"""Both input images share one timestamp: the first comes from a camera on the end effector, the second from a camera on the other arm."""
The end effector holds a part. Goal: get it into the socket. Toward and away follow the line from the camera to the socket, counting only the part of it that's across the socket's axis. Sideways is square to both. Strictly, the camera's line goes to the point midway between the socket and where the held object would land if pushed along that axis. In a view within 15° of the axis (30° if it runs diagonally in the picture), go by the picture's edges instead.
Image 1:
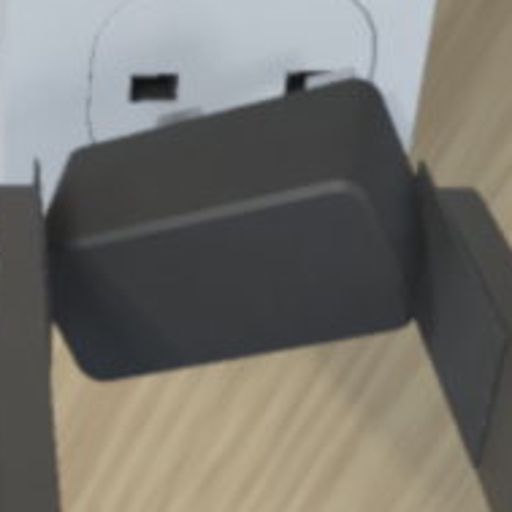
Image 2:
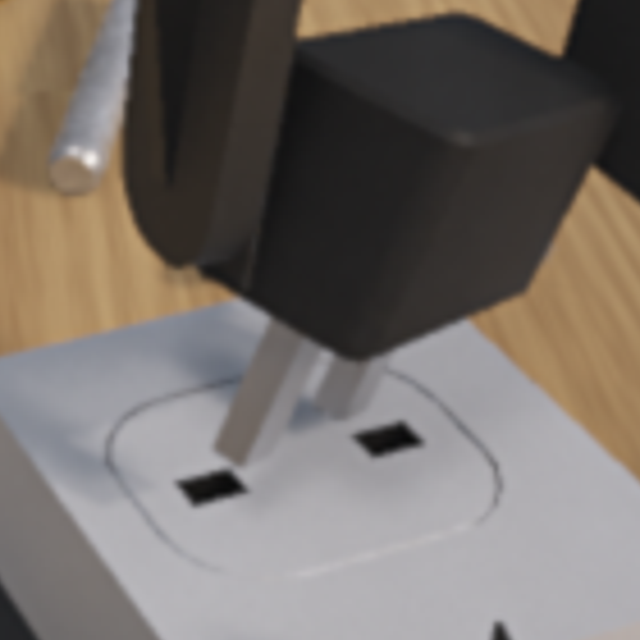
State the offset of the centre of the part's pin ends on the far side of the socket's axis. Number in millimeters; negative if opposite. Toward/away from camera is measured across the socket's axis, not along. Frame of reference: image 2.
-2.2
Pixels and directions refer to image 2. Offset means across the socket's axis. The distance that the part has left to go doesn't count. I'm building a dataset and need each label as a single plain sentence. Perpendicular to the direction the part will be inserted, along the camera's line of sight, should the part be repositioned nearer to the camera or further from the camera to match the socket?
It should be repositioned further from the camera.
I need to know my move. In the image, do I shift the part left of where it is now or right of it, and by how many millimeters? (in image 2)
Right of it, 1.7 mm
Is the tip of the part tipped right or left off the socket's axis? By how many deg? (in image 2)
Left, 14.3°
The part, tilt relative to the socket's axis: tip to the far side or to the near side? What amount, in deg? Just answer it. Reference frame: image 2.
Near side, 12.8°
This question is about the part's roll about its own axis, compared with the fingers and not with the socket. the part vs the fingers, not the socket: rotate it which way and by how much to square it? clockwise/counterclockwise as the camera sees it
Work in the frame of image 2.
clockwise, 26.9°
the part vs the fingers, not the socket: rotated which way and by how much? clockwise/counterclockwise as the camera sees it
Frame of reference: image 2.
counterclockwise, 26.9°
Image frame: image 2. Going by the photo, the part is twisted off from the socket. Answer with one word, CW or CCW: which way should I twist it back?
CW
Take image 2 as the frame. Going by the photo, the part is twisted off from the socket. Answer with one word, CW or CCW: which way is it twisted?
CCW
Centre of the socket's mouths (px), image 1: [231, 86]
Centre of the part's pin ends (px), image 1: [258, 102]
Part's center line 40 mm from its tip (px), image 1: [215, 279]
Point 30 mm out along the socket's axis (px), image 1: [278, 208]
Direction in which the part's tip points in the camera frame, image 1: [0.28, -0.50, 0.82]
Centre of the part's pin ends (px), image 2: [290, 432]
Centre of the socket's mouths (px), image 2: [301, 463]
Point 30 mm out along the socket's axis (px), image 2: [341, 231]
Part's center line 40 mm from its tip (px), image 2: [453, 91]
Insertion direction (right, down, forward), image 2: [0.02, 0.76, 0.65]
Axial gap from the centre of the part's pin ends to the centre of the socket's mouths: 5.6 mm
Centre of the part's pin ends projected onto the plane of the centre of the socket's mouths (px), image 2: [283, 472]
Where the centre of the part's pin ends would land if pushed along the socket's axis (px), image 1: [250, 81]
